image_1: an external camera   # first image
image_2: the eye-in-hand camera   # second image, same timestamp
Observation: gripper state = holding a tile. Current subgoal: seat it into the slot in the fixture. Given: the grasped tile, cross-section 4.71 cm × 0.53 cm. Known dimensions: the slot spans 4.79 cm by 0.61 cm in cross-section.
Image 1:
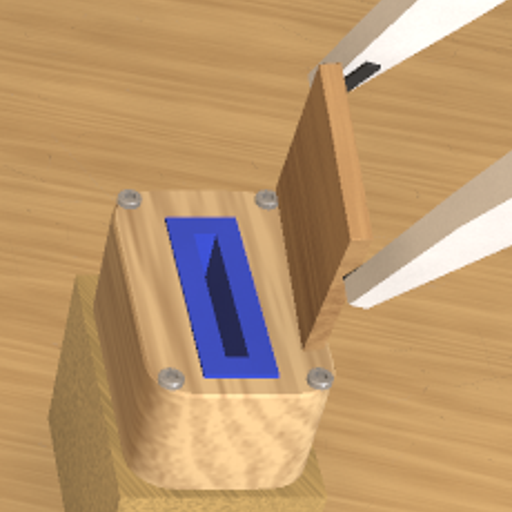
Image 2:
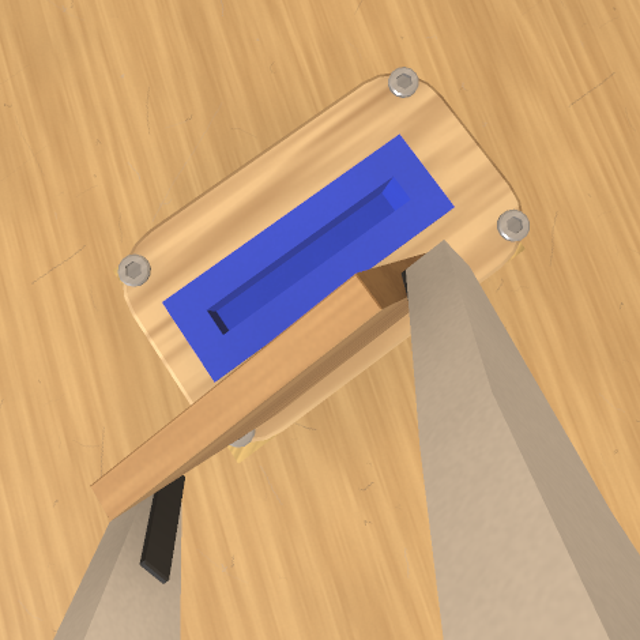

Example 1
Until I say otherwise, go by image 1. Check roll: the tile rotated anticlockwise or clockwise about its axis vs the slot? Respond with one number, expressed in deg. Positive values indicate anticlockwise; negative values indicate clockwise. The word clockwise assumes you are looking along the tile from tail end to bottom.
1

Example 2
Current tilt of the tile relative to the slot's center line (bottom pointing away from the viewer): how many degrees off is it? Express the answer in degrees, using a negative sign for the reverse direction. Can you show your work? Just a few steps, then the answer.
If it were straight, the tile would be seen about 50° from end-on
It's seen about 29° from end-on
Its tail end leans 50 - 29 = 21° toward the viewer, so its bottom points away from the viewer
So: 21

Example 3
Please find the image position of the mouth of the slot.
[220, 293]

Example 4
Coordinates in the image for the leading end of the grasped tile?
[298, 268]

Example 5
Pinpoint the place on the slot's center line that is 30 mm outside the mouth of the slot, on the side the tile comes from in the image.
[243, 205]

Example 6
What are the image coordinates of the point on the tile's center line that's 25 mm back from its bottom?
[317, 222]

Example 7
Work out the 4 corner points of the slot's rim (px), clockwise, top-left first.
[193, 233], [216, 233], [249, 357], [225, 357]

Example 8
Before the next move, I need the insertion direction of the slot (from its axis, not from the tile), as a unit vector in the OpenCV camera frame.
[-0.03, 0.66, 0.75]

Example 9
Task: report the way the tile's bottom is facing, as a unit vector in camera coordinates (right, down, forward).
[0.06, 0.35, 0.94]

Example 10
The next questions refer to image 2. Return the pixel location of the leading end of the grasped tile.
[359, 332]

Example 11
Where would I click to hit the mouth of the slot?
[310, 254]

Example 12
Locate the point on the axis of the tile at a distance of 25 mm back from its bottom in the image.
[318, 354]

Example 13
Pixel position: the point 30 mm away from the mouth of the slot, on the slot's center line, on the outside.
[313, 241]

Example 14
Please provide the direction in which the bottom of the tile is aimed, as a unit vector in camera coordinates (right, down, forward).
[0.35, 0.09, 0.93]

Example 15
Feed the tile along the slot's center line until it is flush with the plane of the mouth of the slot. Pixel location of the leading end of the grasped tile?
[355, 332]

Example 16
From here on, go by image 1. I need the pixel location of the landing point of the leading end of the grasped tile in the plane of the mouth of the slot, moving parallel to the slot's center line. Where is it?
[290, 297]
